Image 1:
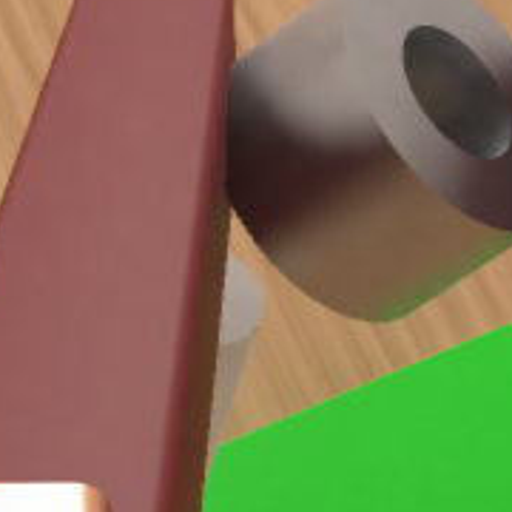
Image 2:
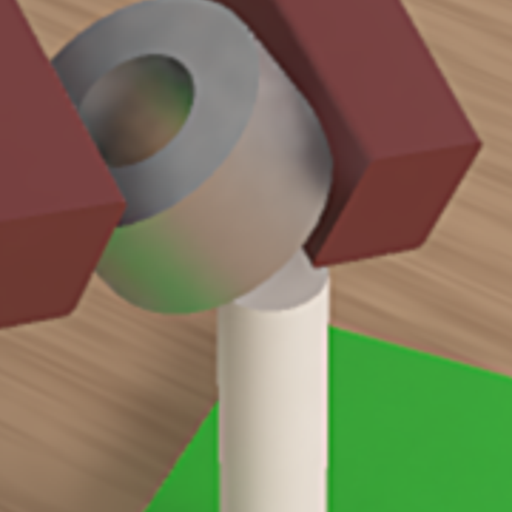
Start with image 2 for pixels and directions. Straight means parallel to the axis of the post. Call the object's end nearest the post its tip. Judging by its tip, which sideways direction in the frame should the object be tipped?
Left
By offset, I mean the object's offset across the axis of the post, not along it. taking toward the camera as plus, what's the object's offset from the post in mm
+3 mm
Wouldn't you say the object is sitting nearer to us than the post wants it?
Yes
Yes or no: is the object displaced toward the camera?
Yes
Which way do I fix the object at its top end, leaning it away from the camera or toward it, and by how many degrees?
Away from the camera, 15°
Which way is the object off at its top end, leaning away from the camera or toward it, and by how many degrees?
Toward the camera, 15°
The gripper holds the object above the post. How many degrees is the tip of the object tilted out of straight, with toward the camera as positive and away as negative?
-15°
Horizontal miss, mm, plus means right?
-4 mm
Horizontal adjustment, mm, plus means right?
4 mm
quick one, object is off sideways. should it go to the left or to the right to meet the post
to the right
